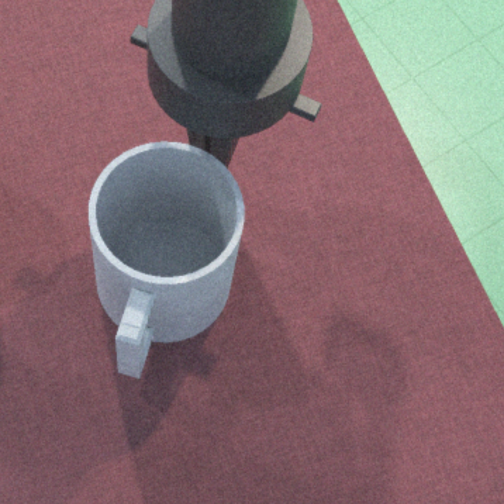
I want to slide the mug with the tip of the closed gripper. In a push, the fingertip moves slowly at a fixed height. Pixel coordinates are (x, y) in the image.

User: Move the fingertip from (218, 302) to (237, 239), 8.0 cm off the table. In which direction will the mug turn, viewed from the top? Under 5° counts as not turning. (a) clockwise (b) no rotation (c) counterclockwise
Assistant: c
